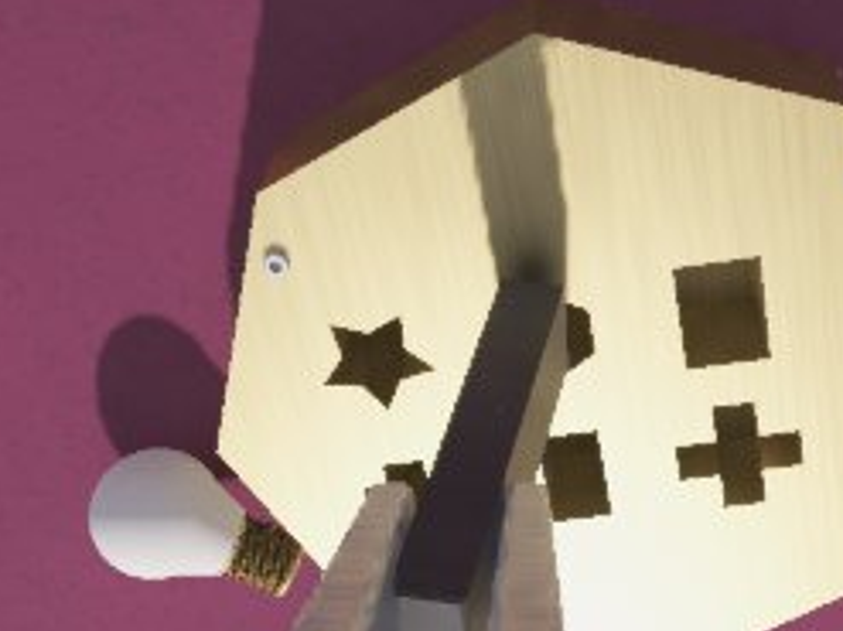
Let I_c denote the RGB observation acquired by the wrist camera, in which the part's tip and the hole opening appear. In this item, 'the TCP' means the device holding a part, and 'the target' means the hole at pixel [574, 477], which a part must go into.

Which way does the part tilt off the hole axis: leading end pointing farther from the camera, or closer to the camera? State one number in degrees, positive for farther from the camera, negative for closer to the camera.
-12
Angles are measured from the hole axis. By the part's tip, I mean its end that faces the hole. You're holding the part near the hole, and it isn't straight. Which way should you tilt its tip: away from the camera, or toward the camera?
away
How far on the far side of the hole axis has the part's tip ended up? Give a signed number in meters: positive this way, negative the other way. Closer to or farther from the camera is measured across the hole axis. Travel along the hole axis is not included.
-0.0325
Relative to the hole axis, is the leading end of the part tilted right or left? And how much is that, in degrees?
right, 12 deg
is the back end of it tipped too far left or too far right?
left
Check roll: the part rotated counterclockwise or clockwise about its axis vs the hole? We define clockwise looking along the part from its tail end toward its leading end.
clockwise
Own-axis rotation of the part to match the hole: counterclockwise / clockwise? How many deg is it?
counterclockwise, 8 deg
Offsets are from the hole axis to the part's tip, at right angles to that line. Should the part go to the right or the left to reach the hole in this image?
The right
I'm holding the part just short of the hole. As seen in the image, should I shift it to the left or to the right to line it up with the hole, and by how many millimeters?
To the right, 6.4 mm
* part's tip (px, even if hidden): (536, 321)
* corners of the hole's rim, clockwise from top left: (535, 438), (597, 429), (612, 515), (552, 523)
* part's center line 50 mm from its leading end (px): (450, 583)
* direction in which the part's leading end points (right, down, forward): [0.18, -0.63, 0.75]
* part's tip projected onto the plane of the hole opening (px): (536, 310)
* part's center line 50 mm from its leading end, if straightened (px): (529, 531)
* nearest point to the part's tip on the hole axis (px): (574, 490)
